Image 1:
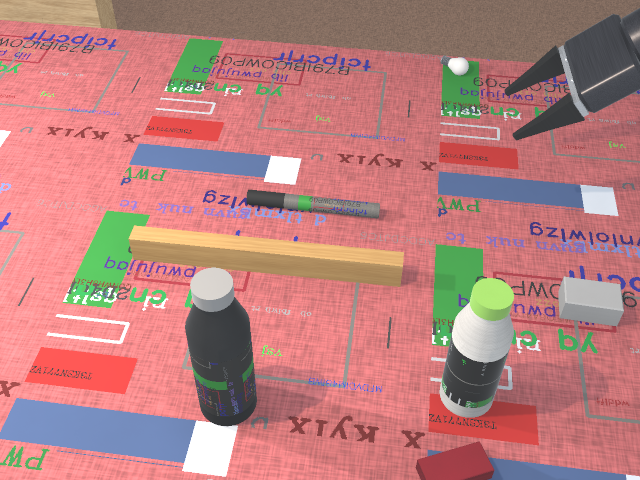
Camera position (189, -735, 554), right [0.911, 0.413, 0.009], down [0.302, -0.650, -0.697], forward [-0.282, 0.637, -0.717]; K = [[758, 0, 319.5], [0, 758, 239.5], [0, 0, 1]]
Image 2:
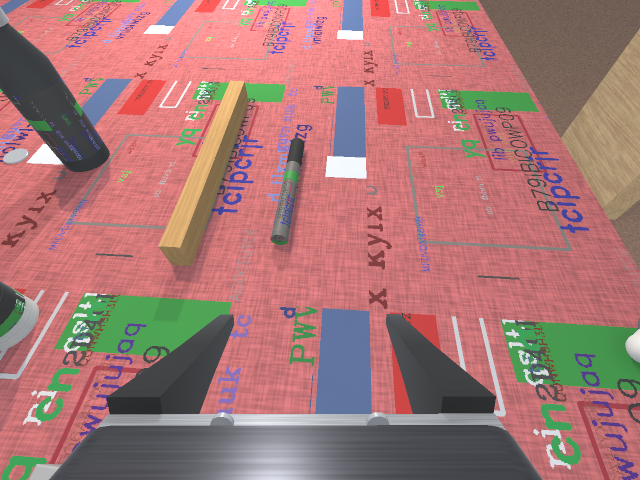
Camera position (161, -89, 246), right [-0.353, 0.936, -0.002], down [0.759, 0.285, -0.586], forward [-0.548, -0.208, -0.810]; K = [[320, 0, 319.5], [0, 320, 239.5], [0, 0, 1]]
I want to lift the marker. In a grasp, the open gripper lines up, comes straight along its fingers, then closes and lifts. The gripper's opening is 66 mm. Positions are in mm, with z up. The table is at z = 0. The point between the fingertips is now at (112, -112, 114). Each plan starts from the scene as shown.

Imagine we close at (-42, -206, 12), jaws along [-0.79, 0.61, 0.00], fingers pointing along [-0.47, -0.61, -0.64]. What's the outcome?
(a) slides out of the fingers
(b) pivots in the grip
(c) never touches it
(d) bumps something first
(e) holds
a

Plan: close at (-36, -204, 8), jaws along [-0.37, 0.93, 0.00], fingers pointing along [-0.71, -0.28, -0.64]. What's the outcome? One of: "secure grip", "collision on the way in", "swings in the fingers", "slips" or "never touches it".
secure grip

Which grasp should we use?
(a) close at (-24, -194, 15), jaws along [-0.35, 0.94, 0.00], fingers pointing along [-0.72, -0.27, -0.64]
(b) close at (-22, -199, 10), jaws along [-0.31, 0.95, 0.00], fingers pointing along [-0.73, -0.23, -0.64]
(b)

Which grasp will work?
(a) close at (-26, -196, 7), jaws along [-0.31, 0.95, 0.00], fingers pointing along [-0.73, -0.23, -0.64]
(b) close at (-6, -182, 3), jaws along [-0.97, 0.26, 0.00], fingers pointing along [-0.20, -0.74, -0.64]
(a)

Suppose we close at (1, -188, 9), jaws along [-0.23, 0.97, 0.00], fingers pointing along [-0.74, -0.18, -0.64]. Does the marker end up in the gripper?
Yes.

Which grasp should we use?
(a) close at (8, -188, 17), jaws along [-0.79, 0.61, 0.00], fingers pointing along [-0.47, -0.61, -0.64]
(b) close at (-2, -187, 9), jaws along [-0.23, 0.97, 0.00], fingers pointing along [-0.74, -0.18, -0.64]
(b)

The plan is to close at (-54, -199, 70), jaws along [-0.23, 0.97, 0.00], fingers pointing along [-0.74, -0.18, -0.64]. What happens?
The fingers miss it, and close on air.

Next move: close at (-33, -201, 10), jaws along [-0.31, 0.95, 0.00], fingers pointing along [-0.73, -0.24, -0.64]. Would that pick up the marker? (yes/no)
yes

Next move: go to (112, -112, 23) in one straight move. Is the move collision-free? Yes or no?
Yes
